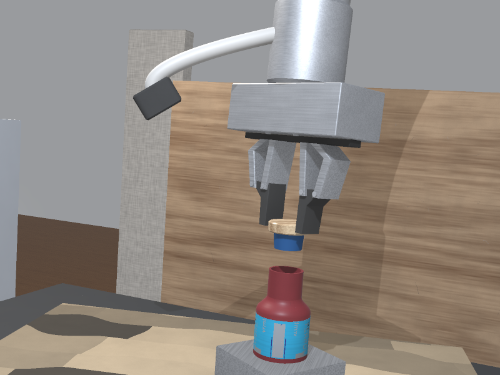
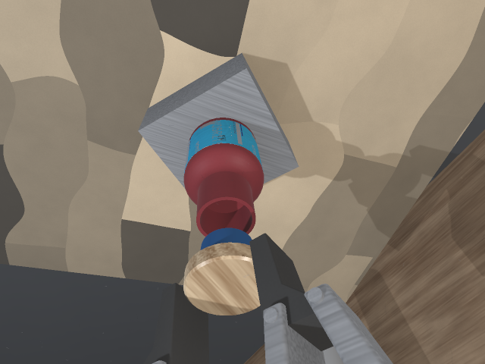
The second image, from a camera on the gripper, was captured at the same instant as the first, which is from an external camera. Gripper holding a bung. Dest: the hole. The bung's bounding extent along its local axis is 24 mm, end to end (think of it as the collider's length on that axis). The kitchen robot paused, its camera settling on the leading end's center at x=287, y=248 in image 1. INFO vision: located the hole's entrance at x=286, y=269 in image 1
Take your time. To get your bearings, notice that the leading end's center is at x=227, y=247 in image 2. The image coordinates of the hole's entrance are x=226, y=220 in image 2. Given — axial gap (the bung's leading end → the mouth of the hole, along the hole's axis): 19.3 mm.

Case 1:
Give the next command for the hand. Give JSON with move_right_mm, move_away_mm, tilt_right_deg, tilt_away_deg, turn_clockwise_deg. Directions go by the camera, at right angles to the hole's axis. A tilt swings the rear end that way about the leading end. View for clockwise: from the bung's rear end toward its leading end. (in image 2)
{"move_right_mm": 0.0, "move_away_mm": 0.1, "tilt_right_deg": 0, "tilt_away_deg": 0, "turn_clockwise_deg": 0}
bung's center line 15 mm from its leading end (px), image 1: x=289, y=231
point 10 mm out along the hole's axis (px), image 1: x=287, y=258
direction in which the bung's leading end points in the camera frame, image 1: [-0.07, 0.99, 0.09]
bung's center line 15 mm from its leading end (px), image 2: x=228, y=272
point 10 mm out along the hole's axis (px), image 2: x=226, y=234
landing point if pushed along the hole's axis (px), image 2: x=226, y=220
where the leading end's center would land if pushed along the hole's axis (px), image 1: x=286, y=269
